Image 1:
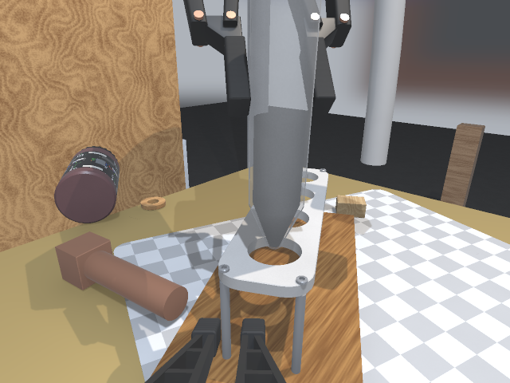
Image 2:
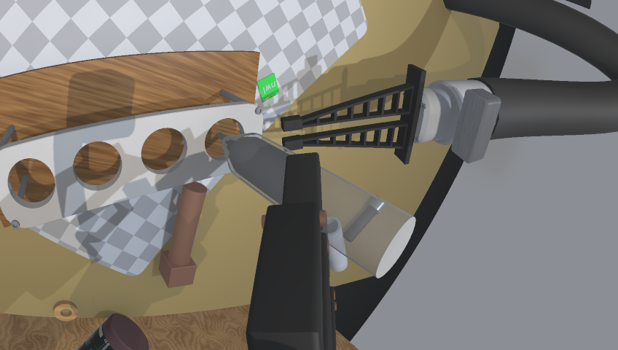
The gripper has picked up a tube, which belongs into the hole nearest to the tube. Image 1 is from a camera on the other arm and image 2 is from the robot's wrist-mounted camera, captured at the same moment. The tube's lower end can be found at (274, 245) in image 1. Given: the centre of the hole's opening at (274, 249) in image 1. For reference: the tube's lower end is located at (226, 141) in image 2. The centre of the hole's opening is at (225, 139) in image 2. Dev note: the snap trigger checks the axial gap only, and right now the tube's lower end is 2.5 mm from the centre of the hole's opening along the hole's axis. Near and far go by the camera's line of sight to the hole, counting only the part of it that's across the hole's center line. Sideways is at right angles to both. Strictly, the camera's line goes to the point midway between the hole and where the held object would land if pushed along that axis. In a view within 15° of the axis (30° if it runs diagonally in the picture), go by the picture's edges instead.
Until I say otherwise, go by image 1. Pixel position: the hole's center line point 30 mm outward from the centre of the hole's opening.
(276, 199)

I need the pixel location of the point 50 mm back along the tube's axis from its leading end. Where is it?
(278, 159)

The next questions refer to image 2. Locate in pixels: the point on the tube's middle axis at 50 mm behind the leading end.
(274, 172)

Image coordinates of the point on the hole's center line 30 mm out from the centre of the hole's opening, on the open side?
(248, 157)

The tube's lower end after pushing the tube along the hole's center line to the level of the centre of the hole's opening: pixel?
(224, 140)

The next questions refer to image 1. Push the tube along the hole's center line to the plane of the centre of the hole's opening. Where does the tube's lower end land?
(274, 249)

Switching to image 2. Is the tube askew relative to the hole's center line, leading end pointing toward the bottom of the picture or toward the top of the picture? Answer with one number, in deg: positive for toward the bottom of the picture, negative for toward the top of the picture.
3

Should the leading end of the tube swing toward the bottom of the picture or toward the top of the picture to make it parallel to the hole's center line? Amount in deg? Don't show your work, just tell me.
up, 3°

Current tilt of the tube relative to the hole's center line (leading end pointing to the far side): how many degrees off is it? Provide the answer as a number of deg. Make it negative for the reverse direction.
-1
